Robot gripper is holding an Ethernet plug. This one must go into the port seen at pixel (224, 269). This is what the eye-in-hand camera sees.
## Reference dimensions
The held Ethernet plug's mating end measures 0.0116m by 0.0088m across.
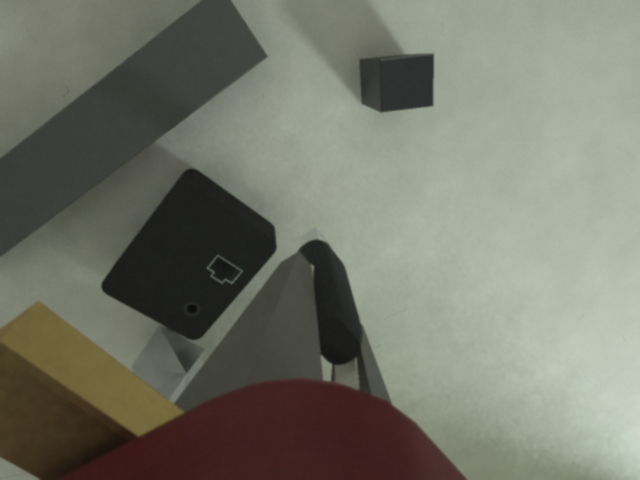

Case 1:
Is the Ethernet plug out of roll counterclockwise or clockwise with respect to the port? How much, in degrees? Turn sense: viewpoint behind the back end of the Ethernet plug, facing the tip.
Clockwise, 14 degrees
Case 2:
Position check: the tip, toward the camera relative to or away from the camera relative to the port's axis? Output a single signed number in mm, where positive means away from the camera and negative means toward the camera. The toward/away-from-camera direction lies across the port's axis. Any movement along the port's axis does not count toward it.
-23.3
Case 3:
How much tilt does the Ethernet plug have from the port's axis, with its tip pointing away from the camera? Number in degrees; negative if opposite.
0
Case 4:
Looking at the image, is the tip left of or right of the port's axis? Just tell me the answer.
Right
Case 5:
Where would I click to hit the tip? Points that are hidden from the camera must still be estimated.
(317, 243)
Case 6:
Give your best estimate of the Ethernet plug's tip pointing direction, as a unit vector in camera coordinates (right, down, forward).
[-0.08, -0.41, 0.91]
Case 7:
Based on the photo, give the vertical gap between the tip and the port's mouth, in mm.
29.4 mm
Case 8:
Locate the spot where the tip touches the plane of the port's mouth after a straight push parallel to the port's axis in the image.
(308, 214)
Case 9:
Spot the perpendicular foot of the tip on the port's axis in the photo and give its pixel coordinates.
(219, 307)
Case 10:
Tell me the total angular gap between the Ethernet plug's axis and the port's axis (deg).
4 degrees
